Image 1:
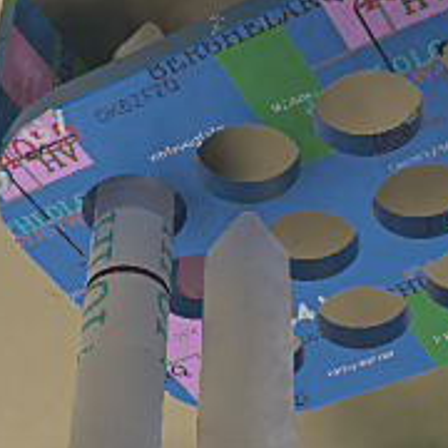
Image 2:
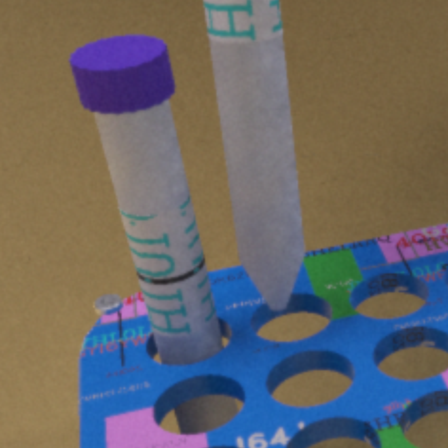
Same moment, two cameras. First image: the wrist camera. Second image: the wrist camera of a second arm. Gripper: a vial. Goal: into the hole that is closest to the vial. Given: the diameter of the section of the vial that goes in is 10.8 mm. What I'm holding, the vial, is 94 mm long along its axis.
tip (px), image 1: (247, 218)
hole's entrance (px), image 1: (247, 165)
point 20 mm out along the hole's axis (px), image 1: (248, 275)
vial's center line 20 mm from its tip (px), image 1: (247, 319)
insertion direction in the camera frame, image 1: [0.00, -0.72, 0.70]
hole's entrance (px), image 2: (291, 316)
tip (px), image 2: (278, 306)
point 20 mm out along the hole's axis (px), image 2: (275, 219)
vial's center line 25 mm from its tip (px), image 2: (261, 168)
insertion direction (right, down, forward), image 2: [0.03, 0.83, 0.56]
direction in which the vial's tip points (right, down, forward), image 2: [0.01, 0.90, 0.44]
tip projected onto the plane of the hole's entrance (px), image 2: (282, 332)
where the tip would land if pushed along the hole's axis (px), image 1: (247, 190)

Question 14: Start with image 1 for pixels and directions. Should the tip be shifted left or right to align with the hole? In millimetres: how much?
0 mm

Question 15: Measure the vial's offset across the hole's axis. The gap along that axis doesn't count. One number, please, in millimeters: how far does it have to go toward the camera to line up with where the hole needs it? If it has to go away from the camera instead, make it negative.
+5 mm

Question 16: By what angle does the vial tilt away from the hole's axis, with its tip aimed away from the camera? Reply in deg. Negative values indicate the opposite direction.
8

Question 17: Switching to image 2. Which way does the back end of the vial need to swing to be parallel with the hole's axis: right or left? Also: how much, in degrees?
3° left

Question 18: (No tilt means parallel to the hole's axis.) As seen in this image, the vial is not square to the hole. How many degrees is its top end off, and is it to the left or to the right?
3 degrees, to the right
